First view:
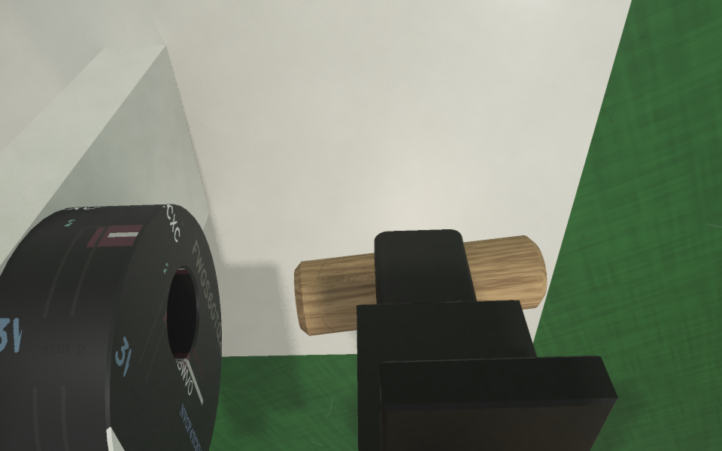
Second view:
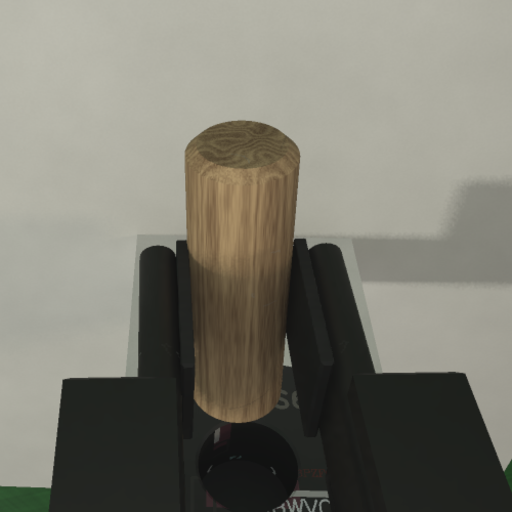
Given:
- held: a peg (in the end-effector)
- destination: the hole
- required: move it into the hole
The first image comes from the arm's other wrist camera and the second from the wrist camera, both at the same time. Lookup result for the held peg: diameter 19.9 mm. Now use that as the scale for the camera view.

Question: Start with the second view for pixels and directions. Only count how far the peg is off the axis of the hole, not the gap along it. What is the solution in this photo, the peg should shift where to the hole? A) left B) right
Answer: B

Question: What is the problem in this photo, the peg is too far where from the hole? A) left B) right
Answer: A

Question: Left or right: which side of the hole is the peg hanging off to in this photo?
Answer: left

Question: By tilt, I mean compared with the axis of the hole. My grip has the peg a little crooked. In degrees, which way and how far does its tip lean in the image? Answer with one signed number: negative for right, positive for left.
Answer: -3°

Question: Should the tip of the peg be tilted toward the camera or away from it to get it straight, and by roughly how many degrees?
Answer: Away from the camera, 5°

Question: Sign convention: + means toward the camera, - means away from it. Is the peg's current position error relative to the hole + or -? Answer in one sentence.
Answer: The error is +.
